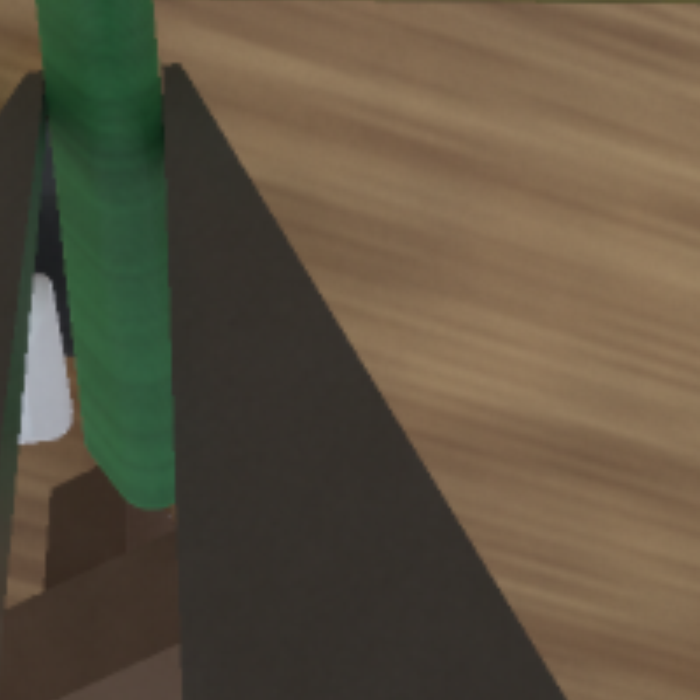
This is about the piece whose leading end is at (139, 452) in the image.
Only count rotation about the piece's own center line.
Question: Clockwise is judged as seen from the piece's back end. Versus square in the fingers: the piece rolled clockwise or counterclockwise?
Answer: counterclockwise

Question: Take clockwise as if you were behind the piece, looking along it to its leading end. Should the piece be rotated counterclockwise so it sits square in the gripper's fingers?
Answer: no
